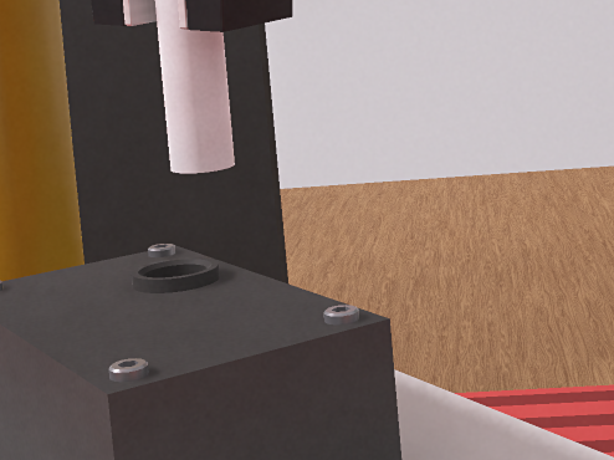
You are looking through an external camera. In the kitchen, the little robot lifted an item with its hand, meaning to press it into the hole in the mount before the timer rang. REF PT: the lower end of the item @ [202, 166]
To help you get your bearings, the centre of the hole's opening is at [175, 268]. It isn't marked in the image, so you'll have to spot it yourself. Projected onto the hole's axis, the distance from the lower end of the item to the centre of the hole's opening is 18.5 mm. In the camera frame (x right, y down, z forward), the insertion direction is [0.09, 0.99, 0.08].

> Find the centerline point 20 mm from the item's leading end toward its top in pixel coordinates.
[193, 59]
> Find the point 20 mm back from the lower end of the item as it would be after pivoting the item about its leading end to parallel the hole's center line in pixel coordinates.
[192, 59]
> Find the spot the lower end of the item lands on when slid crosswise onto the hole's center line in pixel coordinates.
[165, 170]
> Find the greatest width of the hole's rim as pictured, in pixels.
65 px
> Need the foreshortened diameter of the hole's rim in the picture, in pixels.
15 px
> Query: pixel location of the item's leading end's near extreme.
[203, 172]
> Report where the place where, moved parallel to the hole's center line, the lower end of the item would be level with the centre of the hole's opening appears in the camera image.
[212, 264]
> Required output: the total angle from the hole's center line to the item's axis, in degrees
1°
